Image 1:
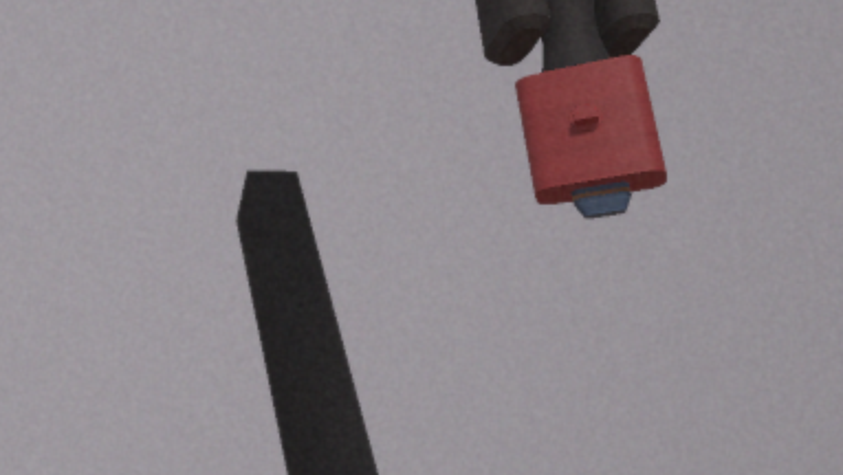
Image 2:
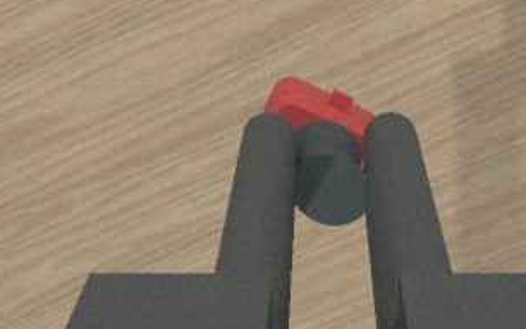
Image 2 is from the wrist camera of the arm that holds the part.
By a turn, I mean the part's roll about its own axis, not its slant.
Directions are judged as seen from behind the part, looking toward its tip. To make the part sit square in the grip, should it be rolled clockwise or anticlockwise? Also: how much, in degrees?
26° anticlockwise
